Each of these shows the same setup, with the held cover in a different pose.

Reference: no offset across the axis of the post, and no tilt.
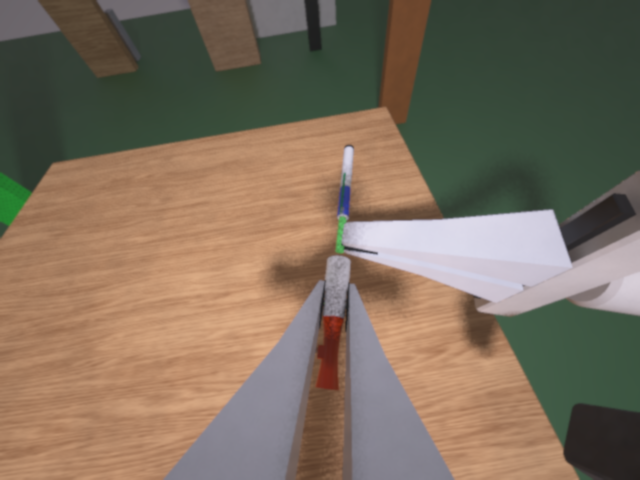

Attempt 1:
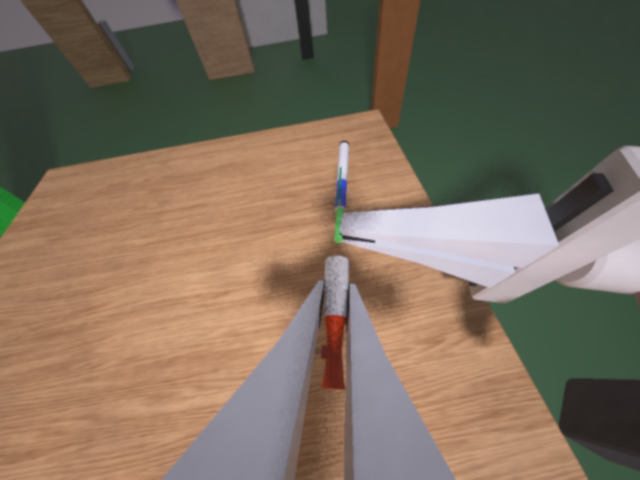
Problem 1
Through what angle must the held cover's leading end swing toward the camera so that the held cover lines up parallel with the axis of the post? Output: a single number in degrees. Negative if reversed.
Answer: 1
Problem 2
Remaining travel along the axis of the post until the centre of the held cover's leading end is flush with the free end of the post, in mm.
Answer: 17 mm

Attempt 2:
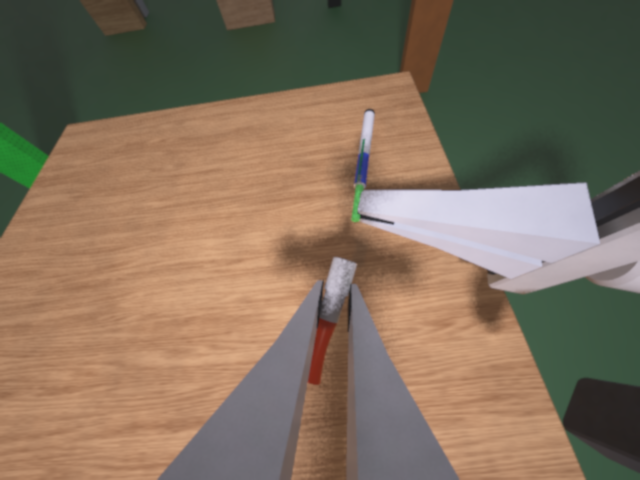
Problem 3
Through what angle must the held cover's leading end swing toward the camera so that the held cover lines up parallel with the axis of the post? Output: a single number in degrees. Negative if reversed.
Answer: -15
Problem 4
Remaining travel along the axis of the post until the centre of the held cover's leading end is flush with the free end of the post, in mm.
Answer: 31 mm

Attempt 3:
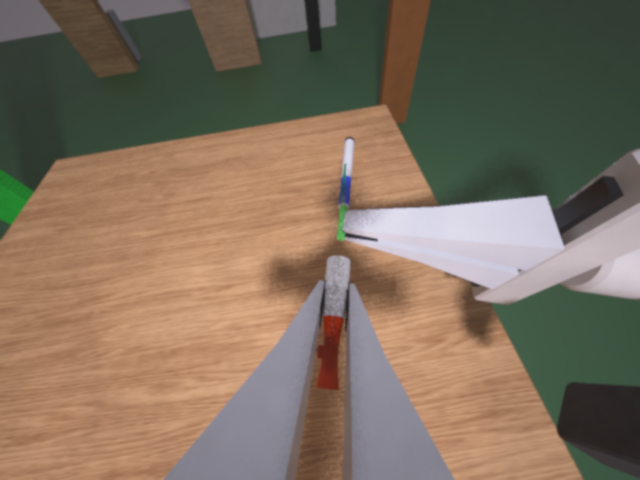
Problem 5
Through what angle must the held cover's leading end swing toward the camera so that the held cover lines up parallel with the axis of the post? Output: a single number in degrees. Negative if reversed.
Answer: 0
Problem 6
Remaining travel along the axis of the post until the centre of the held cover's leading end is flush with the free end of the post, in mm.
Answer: 18 mm

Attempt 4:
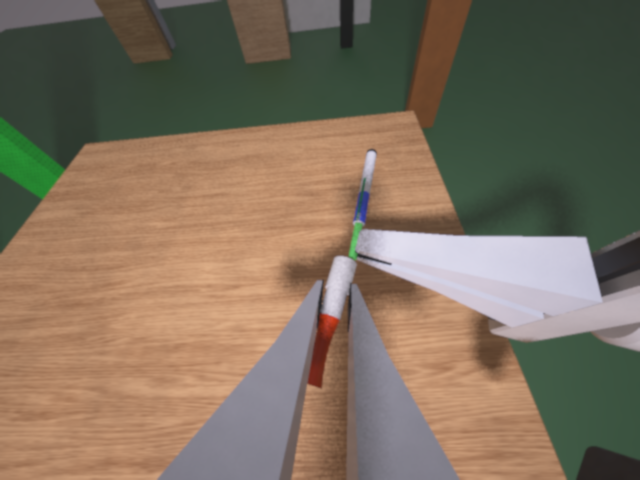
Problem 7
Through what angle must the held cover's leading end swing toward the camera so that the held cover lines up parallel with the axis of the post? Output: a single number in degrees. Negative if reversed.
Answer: 0
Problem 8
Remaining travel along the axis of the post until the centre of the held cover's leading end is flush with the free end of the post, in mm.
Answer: 3 mm

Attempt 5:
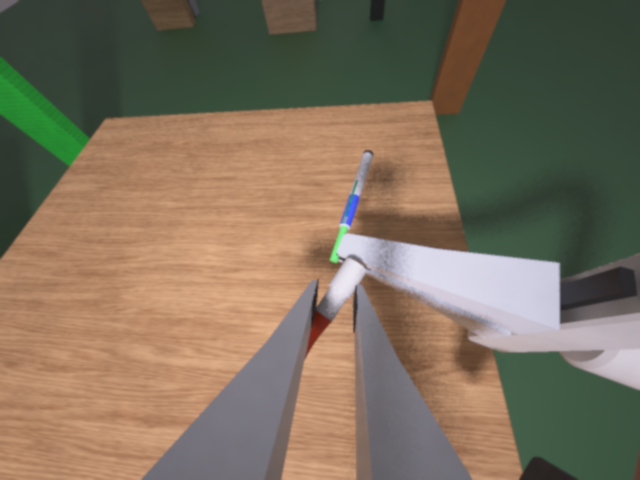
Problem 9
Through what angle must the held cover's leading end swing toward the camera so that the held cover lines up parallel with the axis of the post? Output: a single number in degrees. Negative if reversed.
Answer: -8
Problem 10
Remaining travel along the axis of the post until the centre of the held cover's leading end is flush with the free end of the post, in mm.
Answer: 3 mm

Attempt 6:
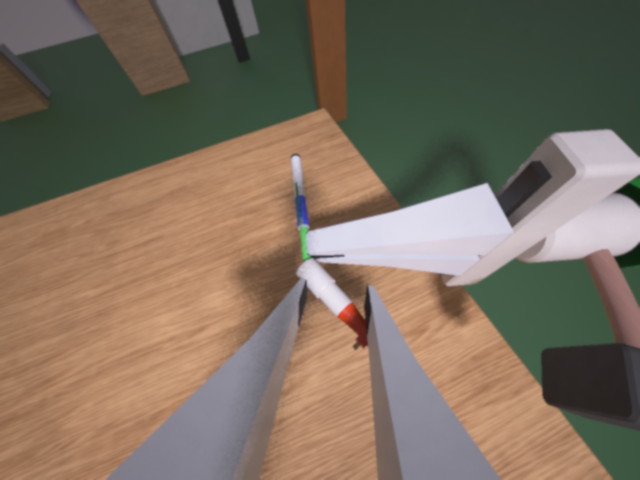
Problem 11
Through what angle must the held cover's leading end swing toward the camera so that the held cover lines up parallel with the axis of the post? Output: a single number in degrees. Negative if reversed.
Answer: 2
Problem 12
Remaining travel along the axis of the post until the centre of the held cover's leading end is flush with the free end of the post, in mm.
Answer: 4 mm

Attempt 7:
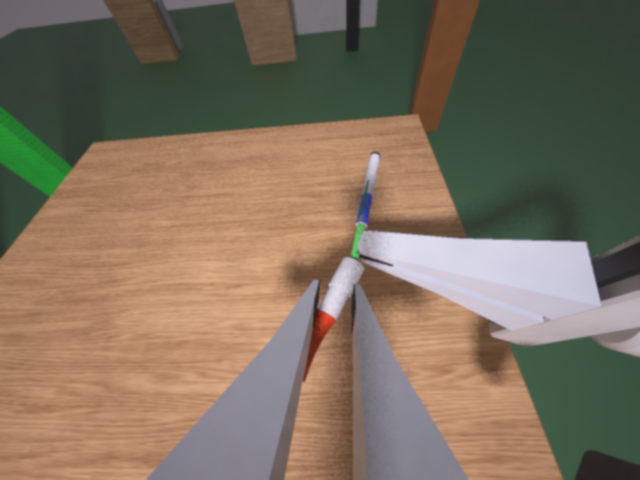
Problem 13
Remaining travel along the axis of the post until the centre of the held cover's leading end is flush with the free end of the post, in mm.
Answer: 5 mm
